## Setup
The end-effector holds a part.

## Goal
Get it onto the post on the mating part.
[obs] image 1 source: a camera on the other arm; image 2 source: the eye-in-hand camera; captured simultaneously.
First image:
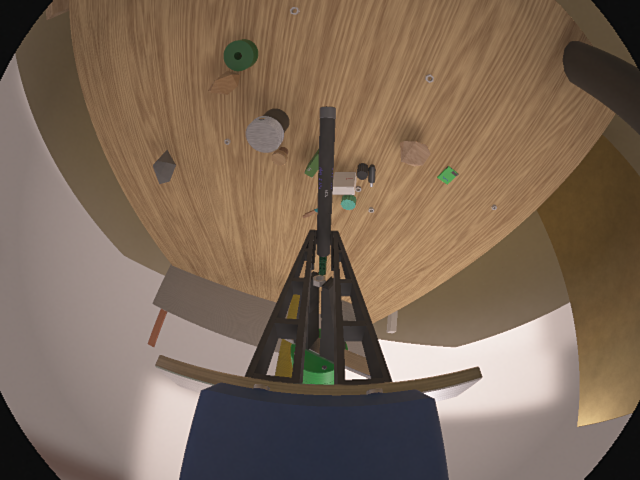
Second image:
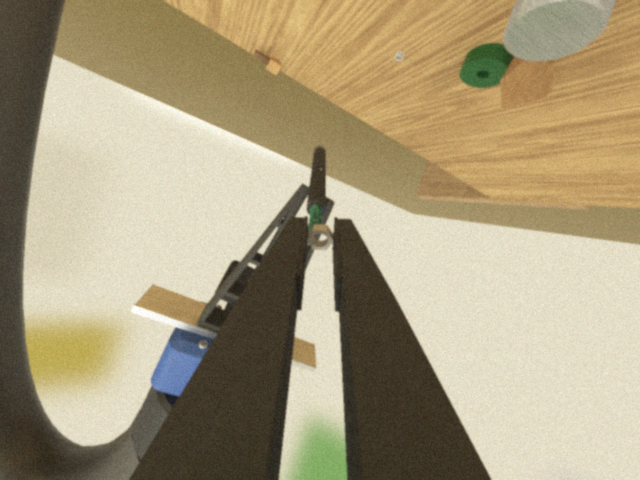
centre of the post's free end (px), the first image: (322, 273)
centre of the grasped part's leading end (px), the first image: (319, 278)
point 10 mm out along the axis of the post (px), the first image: (322, 284)
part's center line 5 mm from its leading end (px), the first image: (319, 283)
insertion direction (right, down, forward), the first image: [0.03, -0.92, -0.40]
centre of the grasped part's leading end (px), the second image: (320, 234)
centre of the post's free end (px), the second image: (314, 228)
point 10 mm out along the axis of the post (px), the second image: (314, 241)
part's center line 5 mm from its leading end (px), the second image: (319, 240)
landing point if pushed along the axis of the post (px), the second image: (320, 227)
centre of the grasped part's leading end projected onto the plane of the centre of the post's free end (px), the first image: (319, 272)
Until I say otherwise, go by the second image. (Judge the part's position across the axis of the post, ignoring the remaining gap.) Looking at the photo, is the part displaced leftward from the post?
No
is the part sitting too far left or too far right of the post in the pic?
too far right
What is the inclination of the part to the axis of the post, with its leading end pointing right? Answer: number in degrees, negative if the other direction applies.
+3
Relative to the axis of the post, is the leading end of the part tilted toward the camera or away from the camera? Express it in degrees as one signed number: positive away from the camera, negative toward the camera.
0
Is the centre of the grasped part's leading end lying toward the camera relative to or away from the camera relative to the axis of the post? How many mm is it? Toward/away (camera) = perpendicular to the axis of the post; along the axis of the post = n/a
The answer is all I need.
toward, 1 mm
